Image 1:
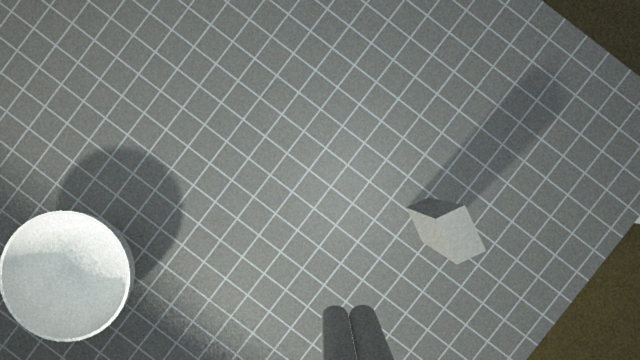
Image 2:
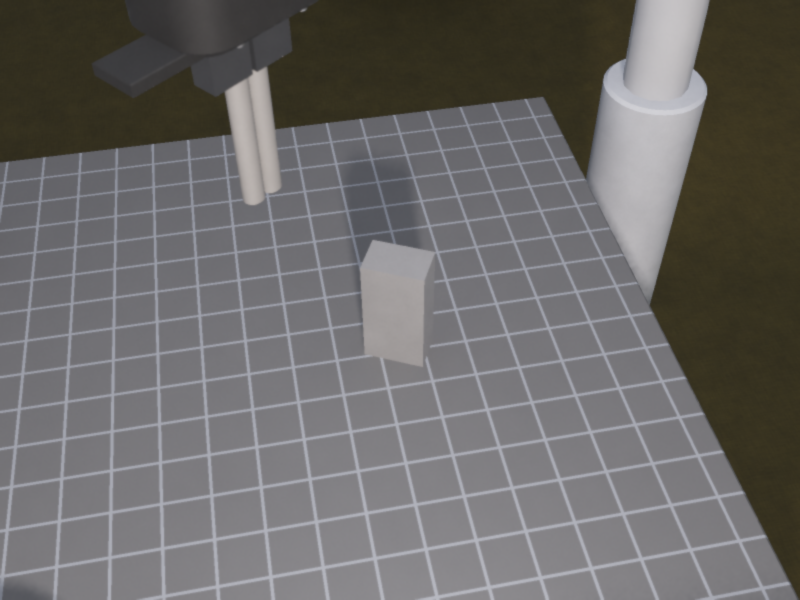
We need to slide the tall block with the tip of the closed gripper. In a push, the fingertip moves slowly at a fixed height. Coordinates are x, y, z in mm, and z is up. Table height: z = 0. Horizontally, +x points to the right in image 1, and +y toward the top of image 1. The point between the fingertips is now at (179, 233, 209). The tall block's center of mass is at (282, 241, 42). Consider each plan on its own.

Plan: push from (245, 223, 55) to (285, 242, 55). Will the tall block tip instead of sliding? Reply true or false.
true

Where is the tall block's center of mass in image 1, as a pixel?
(440, 226)

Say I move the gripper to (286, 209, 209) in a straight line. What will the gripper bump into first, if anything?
Nothing
